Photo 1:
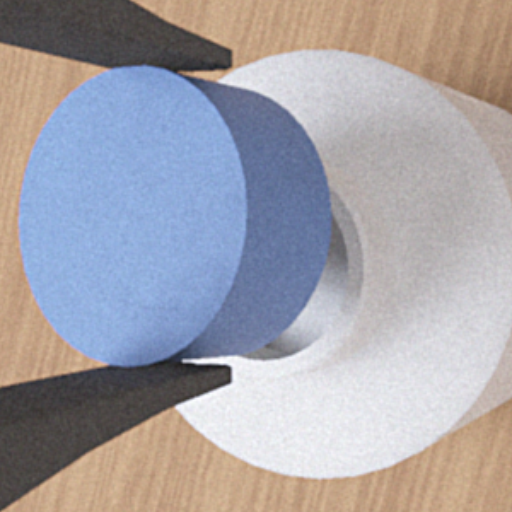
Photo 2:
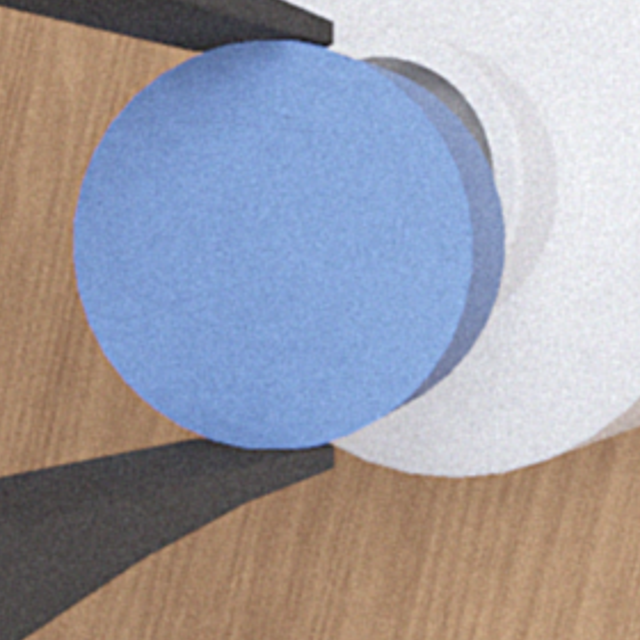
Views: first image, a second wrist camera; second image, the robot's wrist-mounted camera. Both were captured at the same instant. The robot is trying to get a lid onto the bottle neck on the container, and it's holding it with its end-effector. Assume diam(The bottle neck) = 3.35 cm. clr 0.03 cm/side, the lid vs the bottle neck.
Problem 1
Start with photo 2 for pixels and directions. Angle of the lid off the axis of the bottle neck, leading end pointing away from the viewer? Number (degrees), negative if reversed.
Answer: 11

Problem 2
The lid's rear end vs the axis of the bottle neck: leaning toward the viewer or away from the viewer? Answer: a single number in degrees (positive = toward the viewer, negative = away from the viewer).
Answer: 11

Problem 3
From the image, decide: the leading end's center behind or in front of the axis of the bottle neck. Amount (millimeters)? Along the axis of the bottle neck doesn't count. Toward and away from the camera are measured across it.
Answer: in front, 0.7 mm

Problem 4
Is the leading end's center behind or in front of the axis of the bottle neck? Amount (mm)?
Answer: in front, 0.7 mm

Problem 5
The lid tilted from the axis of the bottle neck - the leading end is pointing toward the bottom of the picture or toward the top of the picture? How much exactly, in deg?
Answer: up, 1 deg
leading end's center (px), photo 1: [219, 221]
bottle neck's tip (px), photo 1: [260, 267]
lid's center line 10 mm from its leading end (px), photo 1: [169, 218]
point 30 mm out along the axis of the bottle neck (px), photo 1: [152, 275]
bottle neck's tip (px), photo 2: [377, 182]
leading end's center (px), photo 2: [326, 241]
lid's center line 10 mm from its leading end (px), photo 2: [297, 243]
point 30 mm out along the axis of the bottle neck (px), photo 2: [232, 165]
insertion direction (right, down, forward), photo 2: [0.28, 0.00, 0.96]
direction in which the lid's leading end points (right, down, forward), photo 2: [0.09, -0.04, 1.00]
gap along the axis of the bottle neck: 12.2 mm
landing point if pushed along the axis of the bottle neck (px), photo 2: [379, 242]
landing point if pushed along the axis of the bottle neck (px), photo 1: [259, 222]

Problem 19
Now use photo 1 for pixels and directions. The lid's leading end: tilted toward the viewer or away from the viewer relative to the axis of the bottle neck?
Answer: toward
